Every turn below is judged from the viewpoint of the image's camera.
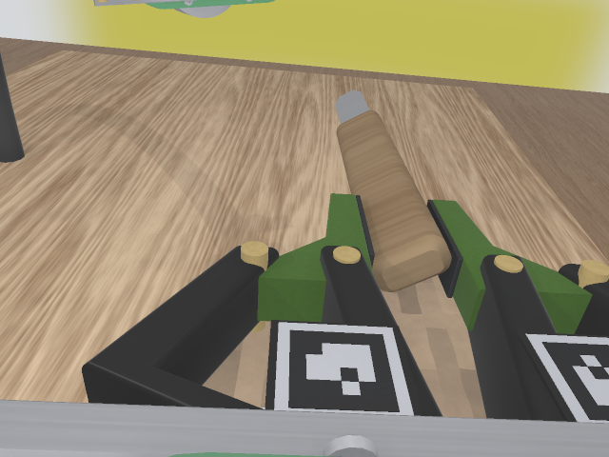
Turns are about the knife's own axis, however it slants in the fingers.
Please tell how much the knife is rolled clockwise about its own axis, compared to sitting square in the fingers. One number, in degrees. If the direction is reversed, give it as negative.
-31.2

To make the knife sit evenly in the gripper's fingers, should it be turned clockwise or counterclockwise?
Clockwise
